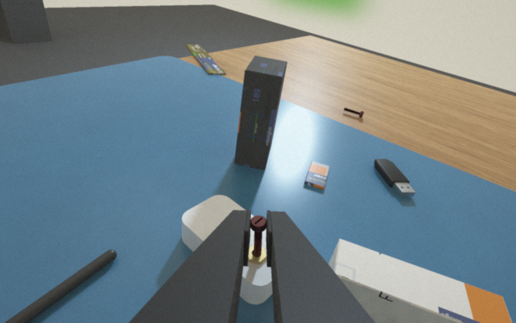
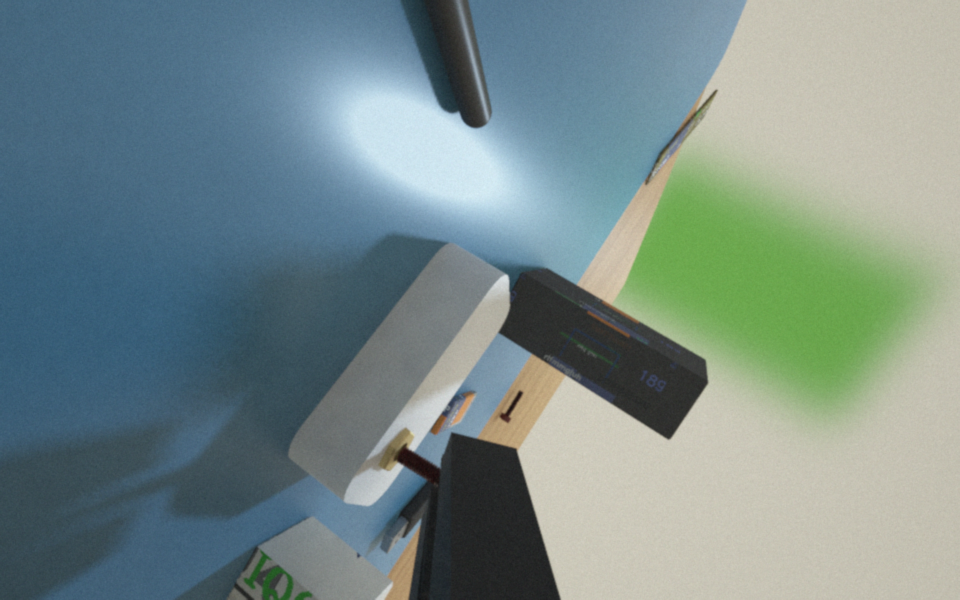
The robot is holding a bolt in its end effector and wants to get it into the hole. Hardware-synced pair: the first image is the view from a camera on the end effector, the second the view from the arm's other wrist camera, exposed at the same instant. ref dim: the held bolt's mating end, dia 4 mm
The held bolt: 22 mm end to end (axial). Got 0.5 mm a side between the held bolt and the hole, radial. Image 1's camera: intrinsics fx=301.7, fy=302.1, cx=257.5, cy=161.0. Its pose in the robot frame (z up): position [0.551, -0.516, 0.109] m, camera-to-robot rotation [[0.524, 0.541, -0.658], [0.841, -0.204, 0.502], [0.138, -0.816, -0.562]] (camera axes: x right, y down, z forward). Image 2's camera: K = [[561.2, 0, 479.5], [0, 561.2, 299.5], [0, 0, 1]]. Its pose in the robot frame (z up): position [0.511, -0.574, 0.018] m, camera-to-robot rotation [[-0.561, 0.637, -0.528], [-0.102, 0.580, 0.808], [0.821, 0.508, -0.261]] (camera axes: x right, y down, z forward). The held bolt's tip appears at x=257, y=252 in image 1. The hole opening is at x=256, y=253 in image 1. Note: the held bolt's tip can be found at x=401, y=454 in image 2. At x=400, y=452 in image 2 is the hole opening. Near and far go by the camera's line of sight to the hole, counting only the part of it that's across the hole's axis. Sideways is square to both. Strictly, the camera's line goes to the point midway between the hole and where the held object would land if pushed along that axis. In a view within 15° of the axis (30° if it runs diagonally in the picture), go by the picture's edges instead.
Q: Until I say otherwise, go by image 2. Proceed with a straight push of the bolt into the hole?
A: No. Swing the bolt's tail end 4 degrees toward the bottom of the picture and 5 degrees away from the viewer, pivoting on its leading end. Then guide it straight in.
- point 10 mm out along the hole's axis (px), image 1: x=259, y=239
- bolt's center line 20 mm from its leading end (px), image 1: x=258, y=224
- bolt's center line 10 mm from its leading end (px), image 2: x=438, y=476
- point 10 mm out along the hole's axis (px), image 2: x=436, y=478
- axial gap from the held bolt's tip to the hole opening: 0 mm
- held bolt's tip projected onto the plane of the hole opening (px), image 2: x=400, y=453
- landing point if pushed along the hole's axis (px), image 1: x=257, y=252
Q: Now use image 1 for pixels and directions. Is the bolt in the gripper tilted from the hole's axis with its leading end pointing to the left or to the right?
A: right
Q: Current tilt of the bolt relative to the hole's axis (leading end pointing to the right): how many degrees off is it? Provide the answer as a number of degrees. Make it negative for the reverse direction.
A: 6
